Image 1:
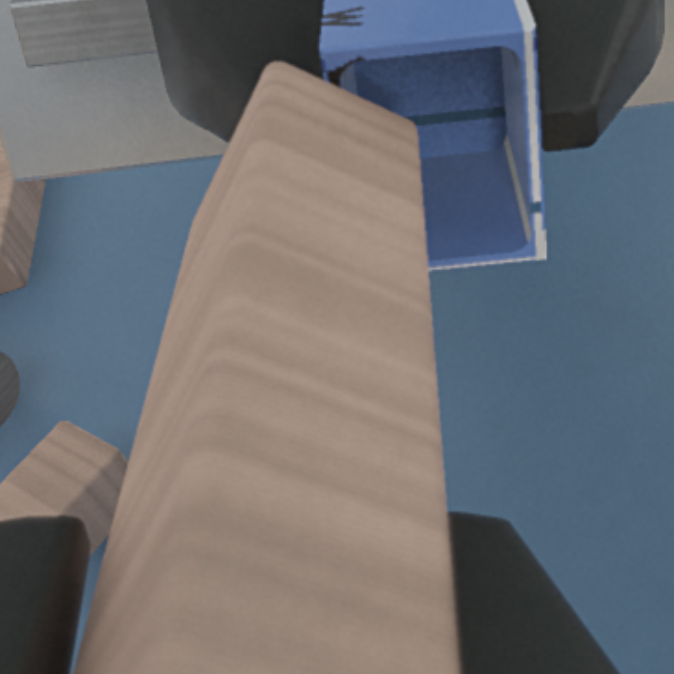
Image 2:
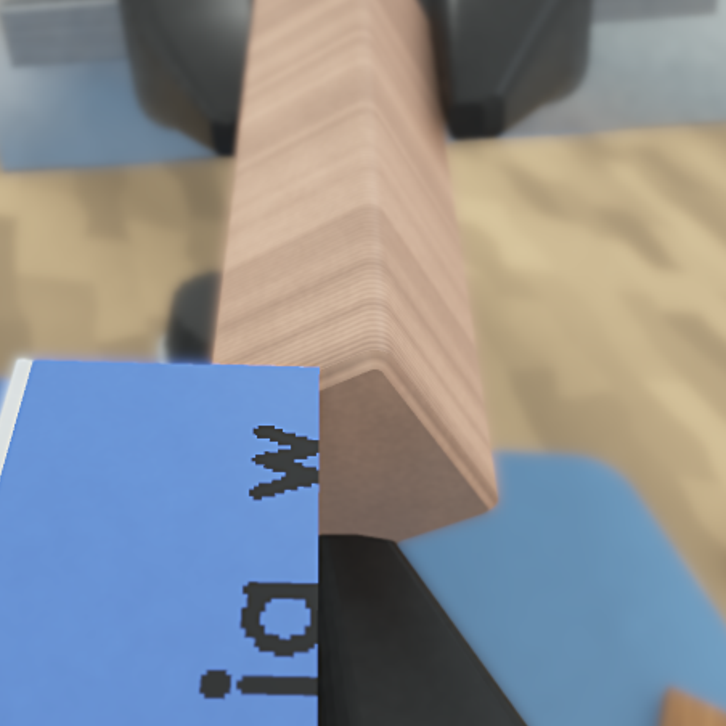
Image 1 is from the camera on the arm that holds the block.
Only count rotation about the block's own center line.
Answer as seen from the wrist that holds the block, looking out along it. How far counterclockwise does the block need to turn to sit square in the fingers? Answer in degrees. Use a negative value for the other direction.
26
